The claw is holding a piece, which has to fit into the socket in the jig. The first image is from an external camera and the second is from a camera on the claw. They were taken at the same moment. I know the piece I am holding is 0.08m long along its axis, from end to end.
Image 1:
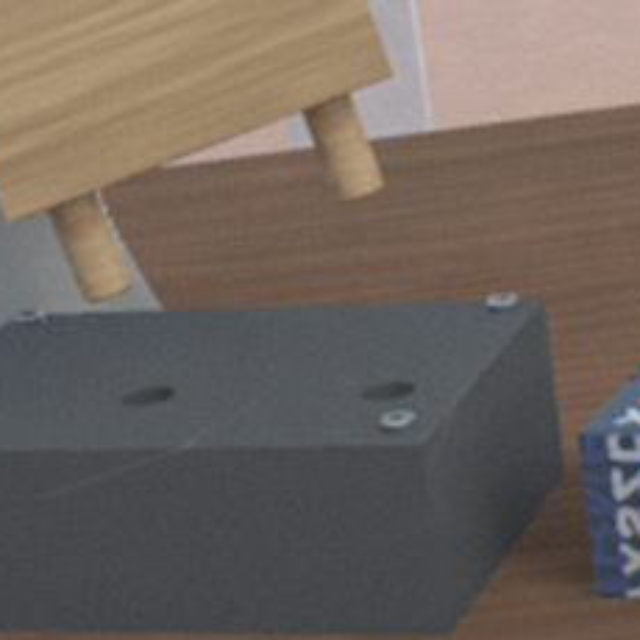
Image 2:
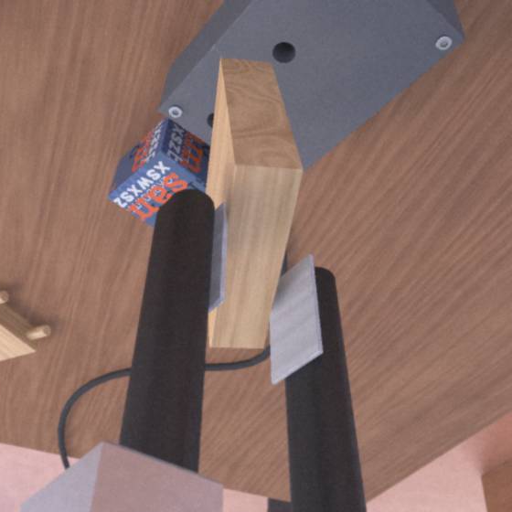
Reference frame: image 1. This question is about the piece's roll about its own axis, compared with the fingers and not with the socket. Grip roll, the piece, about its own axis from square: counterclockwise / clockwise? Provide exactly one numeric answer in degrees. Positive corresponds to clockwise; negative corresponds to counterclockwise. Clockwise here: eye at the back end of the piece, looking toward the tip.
-31
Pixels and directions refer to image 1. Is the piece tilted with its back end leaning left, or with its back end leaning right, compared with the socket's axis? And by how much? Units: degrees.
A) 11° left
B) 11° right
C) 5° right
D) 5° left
A
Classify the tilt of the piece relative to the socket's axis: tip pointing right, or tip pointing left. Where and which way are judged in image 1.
Right
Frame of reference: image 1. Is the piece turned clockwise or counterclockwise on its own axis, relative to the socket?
Counterclockwise
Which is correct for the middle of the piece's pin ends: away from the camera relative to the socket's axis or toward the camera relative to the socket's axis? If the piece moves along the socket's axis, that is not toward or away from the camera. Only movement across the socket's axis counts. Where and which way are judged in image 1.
Toward
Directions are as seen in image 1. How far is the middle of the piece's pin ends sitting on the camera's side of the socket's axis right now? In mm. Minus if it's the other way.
5.0
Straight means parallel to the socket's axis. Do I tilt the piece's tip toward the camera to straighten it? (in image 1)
No.
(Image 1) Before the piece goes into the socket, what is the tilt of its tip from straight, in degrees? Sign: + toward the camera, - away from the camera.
+6°
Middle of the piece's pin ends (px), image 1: (235, 244)
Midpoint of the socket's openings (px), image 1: (266, 394)
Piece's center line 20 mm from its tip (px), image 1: (186, 118)
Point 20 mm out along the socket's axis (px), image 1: (244, 272)
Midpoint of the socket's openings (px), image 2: (248, 88)
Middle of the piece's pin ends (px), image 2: (231, 125)
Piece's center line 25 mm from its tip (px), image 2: (236, 160)
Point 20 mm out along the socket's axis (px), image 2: (245, 119)
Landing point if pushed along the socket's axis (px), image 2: (236, 84)
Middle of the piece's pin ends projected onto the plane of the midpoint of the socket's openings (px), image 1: (264, 404)
